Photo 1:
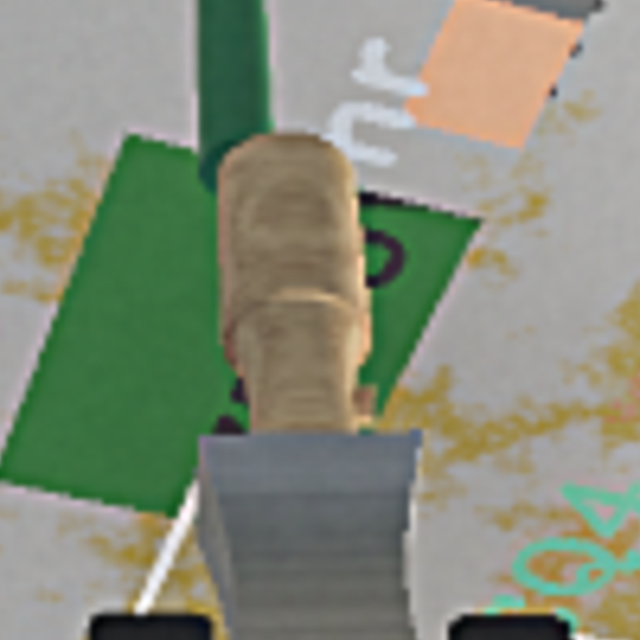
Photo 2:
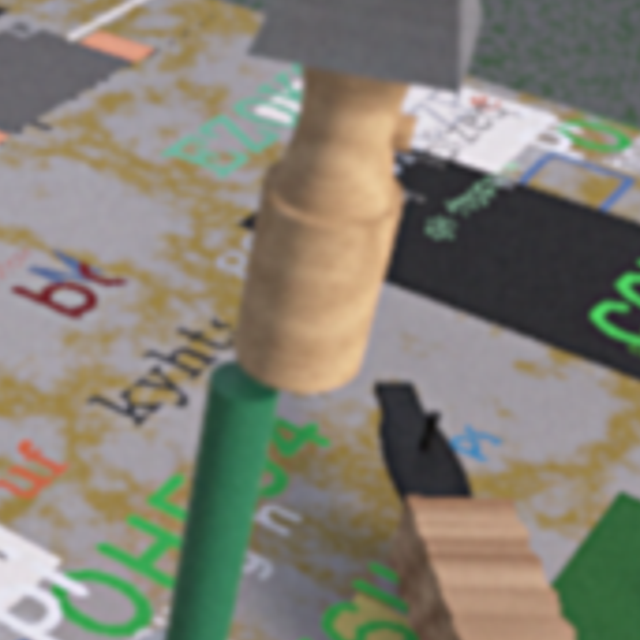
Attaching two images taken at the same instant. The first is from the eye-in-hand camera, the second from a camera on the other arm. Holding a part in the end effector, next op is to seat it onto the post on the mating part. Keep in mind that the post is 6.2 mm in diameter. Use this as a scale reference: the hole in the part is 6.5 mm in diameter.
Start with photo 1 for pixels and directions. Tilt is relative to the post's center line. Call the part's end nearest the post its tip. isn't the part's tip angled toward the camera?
yes
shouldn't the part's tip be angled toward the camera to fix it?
no
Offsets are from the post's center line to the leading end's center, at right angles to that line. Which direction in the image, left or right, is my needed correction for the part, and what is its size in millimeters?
Left, 3.7 mm
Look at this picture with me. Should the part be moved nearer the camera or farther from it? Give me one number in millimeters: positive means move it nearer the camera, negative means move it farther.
-1.3 mm
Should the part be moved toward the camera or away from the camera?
away from the camera
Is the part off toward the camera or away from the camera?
toward the camera
